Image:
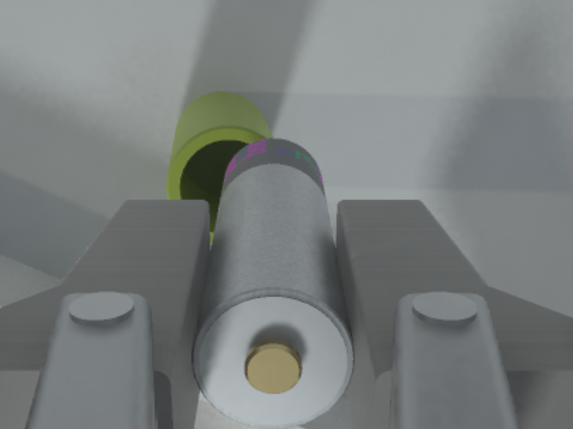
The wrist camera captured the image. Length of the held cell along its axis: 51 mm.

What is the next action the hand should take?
Tilt the held cell's back end 5° right and 4° toward the top of the picture, pivoting on its tip. Move the held cell 6.2 mm left and 1.9 mm toward the bottom of the picture. Then push it straight in.

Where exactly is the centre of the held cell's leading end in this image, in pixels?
(273, 185)

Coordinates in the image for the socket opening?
(229, 188)

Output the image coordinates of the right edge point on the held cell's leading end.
(322, 186)

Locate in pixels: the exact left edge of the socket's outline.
(179, 189)

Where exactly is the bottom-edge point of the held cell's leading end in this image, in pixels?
(273, 231)

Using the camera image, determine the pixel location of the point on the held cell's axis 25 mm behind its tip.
(273, 252)

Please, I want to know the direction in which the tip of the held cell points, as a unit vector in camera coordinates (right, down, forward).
[0.00, -0.40, 0.92]

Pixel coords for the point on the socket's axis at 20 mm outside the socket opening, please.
(234, 225)

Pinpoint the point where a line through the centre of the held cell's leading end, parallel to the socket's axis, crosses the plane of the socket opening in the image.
(269, 175)

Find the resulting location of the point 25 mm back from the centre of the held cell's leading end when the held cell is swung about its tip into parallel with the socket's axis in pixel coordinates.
(291, 236)
